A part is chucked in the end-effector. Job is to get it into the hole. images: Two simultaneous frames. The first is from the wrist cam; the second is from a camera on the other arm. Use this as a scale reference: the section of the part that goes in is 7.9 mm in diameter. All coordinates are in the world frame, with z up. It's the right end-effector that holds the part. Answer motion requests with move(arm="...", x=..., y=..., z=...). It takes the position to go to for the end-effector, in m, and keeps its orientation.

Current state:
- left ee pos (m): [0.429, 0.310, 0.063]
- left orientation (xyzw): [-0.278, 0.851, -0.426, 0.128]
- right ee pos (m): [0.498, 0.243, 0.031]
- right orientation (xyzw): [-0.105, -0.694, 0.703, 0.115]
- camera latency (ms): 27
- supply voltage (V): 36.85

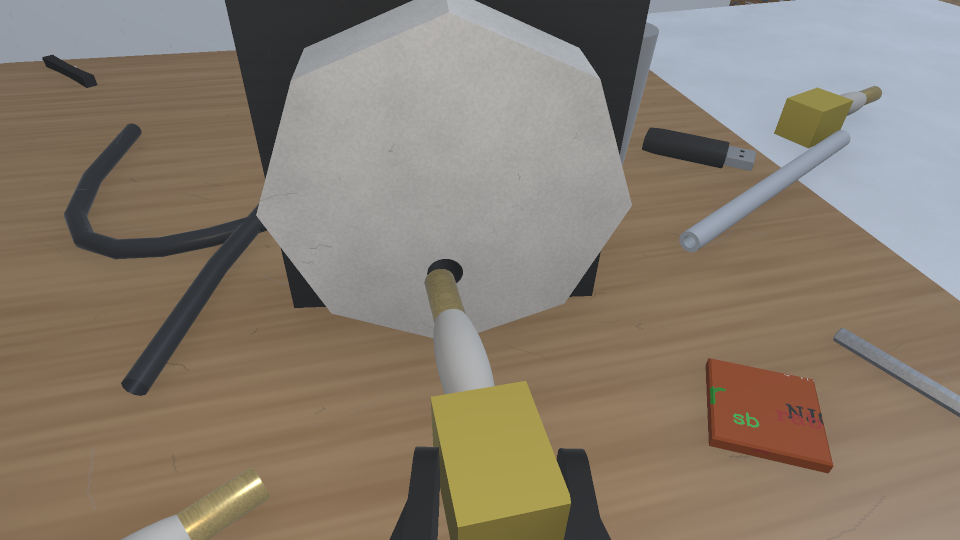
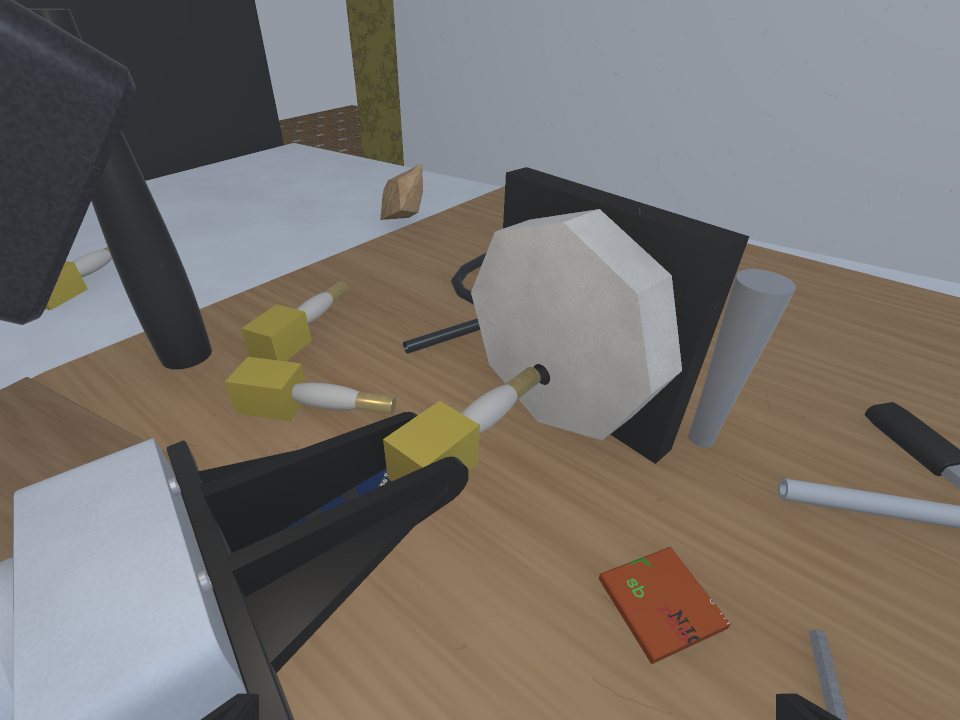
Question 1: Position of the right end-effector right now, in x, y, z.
[0.498, 0.243, 0.031]
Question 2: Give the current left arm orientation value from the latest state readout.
[-0.278, 0.851, -0.426, 0.128]
